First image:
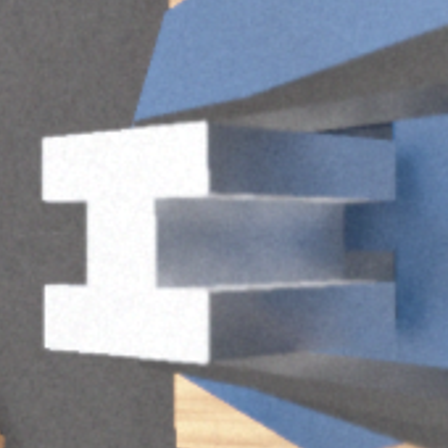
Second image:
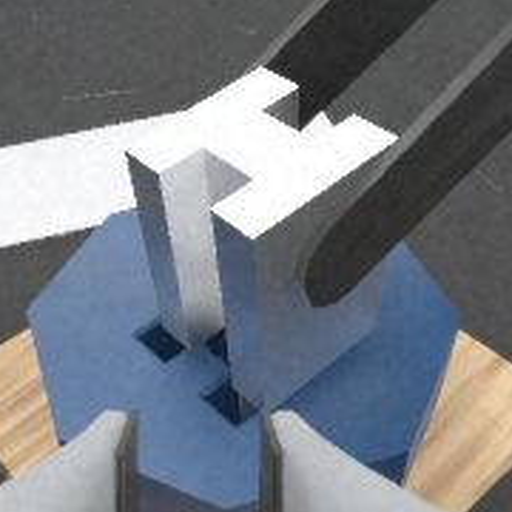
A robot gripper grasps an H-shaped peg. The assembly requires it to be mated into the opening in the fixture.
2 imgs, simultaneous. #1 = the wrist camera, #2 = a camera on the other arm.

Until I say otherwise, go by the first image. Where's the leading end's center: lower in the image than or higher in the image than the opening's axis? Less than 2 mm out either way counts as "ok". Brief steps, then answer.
Leading end at [311, 241], opening at [305, 215]
Gap along the axis ≈ 4.0 mm
Pushed straight in, it lands at [324, 241]
Its miss has a component of 25.6 px toward the bottom of the picture
Scale that way ≈ 5.85 px/mm
Offset = 25.6 / 5.85 = 4.4 mm
=> Lower

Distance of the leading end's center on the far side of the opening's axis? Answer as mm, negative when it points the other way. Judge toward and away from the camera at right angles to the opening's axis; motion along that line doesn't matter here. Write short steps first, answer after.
The first image: leading end at [311, 241], opening at [305, 215]
The second image: leading end at [268, 326], opening at [241, 336]
Let g be the gap along the axis, d the offset away from the first image's camera, and s the offset downward in the first image
s ≈ 4.4 mm
In the first image it looks -1.0 mm out along the axis: 0.53 g + 0.85 d - 0.02 s = -1.0
In the second image it looks 2.0 mm out along the axis: 0.66 g - 0.49 d - 0.57 s = 2.0
Solving: g = 4.1 mm, d = -3.6 mm
=> -3.6

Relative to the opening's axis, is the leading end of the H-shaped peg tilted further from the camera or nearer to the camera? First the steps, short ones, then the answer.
If it were straight, the H-shaped peg would be seen about 32° from end-on
It's seen about 35° from end-on
Its rear end leans 35 - 32 = 3° further from the camera, so its leading end points nearer to the camera
=> Nearer

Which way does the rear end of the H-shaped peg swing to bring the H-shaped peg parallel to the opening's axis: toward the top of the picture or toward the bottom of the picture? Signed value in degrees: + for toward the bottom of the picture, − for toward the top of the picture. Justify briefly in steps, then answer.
Leading end at [311, 241]
30 mm back along its center line: [194, 242]
If it were straight, that would be at [203, 244]
The difference has a component of 1.9 px toward the top of the picture
At about 6.66 px/mm, that's 1.9 / 6.66 = 0.3 mm
Its rear end leans asin(0.3 / 30) = 1° that way, so its leading end points toward the bottom of the picture
=> 1
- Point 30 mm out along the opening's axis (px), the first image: [199, 215]
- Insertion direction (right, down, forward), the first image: [0.69, -0.01, 0.72]
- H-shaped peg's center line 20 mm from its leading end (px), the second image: [264, 258]
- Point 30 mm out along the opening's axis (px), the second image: [238, 229]
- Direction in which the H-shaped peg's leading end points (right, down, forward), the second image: [0.11, 0.63, 0.77]
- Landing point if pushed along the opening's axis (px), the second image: [268, 338]

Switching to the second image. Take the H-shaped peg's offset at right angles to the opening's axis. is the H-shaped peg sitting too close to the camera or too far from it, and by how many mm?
too close to the camera, 0.7 mm
